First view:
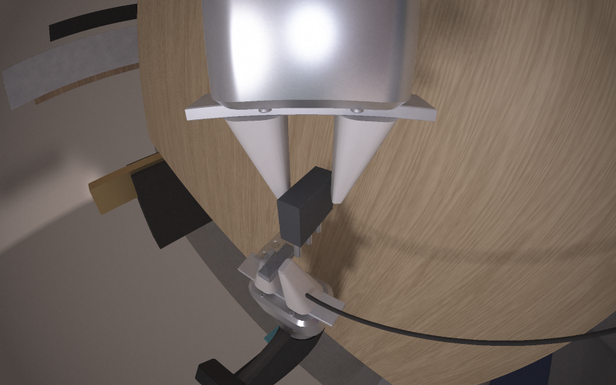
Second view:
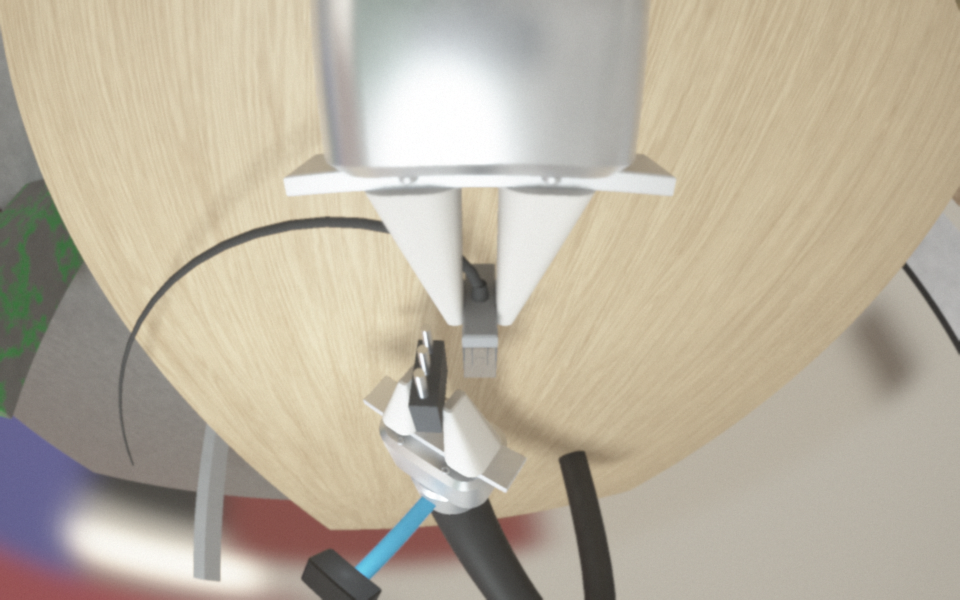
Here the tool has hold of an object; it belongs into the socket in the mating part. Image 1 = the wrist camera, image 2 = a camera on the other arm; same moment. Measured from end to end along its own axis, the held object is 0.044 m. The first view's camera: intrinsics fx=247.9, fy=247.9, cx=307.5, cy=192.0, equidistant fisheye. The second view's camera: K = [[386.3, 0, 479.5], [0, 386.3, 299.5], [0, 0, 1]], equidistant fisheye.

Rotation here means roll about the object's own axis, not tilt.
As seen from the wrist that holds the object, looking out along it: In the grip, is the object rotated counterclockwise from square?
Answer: no
